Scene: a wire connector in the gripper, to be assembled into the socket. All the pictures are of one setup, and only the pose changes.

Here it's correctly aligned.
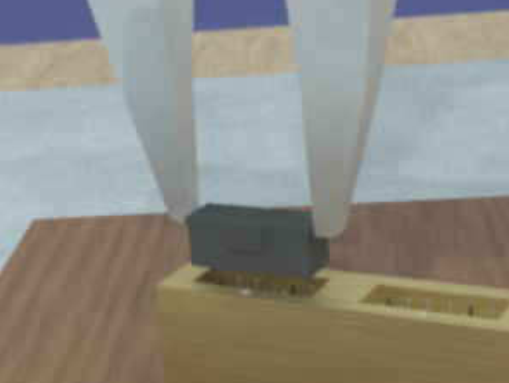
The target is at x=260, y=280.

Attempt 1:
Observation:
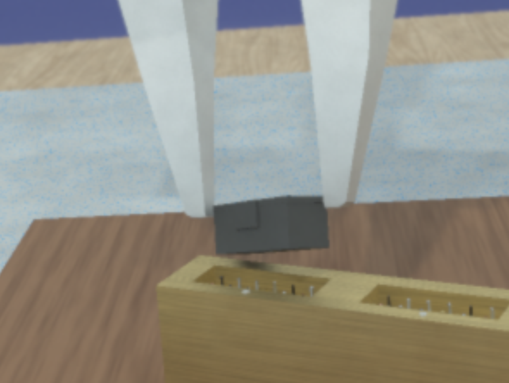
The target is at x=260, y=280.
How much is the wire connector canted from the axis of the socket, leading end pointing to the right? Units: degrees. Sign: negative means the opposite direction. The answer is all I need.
-1
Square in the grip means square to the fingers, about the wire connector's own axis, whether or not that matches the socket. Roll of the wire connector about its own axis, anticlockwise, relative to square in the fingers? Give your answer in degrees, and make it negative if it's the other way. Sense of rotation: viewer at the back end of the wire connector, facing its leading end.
-24
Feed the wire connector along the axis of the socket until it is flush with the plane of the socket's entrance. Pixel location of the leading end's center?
x=272, y=273
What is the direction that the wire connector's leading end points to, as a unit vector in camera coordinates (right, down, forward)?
[0.04, 0.99, -0.17]

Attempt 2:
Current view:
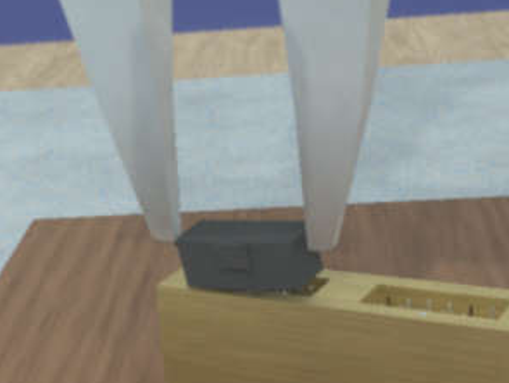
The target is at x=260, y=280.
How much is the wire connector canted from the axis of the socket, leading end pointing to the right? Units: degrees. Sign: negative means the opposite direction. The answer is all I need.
9
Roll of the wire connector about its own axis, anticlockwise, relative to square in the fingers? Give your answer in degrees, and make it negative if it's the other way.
-10
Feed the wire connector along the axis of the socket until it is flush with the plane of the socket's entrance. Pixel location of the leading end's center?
x=255, y=288
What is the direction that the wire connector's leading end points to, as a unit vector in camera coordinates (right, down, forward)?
[0.25, 0.94, 0.21]

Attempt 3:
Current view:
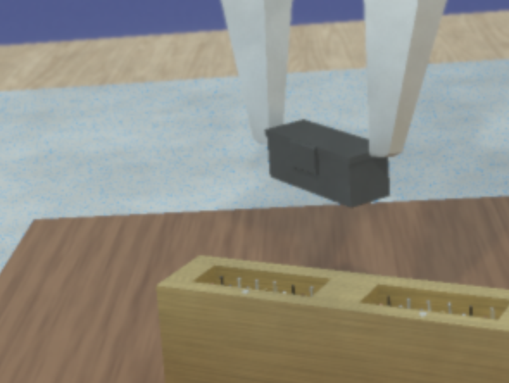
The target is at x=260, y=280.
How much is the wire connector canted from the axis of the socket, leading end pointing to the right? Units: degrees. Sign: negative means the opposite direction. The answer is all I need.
0
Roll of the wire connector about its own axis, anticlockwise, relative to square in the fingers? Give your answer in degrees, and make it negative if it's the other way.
-8
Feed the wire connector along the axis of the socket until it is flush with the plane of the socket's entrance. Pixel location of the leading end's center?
x=333, y=270
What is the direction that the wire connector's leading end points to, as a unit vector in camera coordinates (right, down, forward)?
[0.09, 0.97, 0.23]

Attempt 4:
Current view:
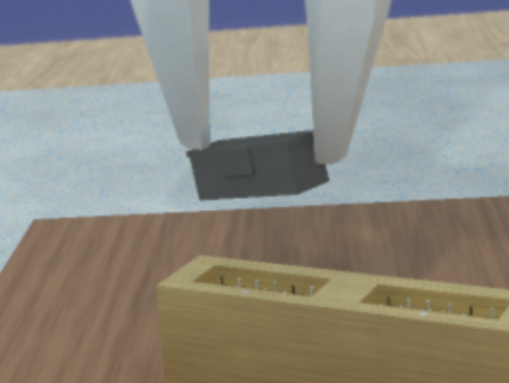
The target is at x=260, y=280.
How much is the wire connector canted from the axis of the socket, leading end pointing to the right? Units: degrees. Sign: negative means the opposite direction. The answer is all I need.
8
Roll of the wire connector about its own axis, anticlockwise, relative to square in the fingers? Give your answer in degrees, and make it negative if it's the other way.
-15
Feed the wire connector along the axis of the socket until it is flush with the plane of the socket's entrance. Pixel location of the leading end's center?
x=270, y=286
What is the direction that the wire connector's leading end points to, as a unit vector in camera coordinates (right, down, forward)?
[0.22, 0.97, 0.05]

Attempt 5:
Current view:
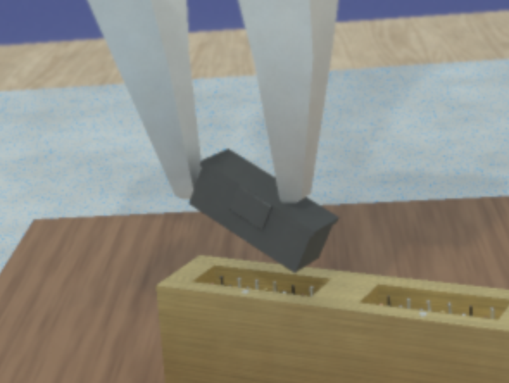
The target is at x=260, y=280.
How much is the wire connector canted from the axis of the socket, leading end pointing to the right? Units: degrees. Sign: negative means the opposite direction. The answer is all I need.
-23
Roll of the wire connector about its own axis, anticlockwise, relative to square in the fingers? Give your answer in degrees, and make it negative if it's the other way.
1
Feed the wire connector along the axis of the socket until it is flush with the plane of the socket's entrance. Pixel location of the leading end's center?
x=256, y=283
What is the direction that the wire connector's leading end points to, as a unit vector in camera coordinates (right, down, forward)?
[-0.29, 0.87, 0.41]
